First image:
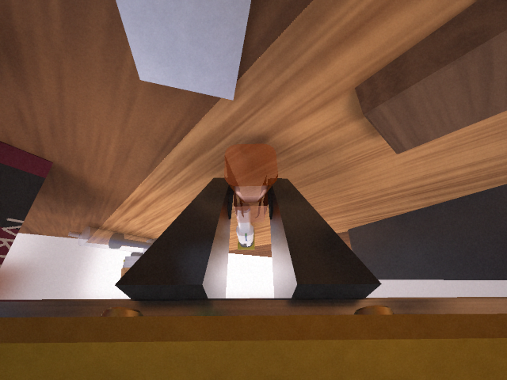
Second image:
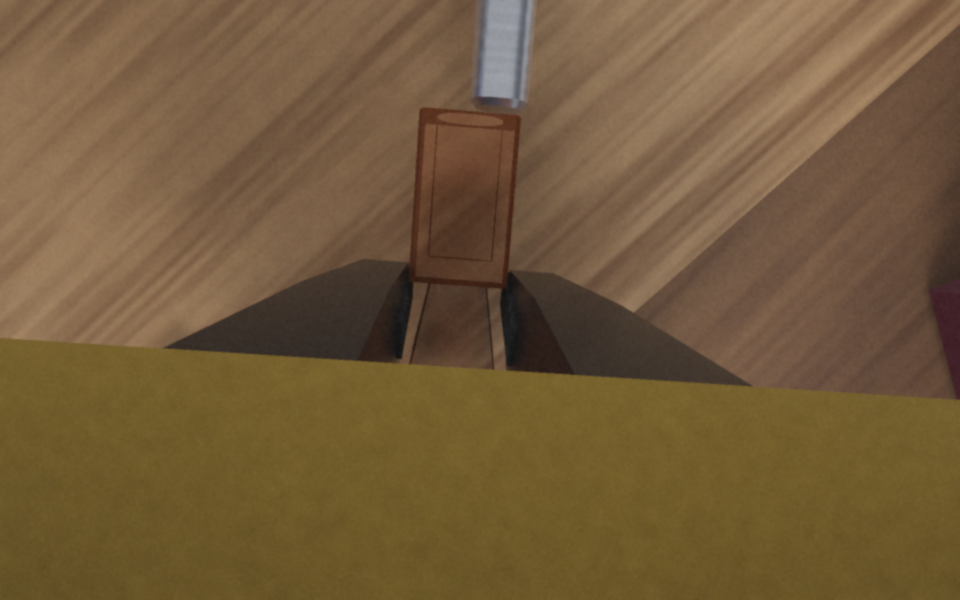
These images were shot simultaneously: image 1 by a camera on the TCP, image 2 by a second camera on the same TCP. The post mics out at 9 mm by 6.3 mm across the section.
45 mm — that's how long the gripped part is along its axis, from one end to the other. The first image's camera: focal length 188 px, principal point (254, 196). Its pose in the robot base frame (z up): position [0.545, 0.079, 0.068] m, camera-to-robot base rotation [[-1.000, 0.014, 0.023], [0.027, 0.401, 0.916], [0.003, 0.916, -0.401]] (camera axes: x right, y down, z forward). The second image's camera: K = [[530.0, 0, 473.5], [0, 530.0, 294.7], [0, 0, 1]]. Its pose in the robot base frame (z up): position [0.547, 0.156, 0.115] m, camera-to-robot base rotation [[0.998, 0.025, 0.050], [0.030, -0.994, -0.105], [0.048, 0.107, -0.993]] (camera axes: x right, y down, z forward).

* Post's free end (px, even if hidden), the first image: (242, 206)
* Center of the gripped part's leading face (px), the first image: (250, 212)
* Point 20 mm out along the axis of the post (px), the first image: (241, 191)
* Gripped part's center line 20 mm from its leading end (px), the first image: (250, 197)
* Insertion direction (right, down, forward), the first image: [-0.02, 0.40, 0.92]
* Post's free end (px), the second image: (498, 109)
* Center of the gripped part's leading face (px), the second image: (470, 119)
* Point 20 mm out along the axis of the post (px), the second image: (487, 240)
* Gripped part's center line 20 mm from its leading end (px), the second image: (460, 257)
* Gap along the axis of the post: 3 mm
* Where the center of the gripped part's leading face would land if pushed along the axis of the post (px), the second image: (471, 100)
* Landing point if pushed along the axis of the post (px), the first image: (250, 213)

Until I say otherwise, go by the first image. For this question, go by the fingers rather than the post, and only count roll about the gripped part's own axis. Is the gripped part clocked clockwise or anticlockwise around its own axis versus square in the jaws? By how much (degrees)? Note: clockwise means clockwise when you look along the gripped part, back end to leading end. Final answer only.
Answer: 2 deg anticlockwise

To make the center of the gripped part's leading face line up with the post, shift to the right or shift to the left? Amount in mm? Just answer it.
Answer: 4 mm left

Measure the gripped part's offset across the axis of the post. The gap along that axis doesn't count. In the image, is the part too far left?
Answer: No

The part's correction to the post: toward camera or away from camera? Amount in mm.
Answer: Away from camera, 4 mm.

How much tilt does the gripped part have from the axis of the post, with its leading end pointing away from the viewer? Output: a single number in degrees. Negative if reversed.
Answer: 0

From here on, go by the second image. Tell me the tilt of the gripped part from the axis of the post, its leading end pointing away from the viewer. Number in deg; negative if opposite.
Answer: 0
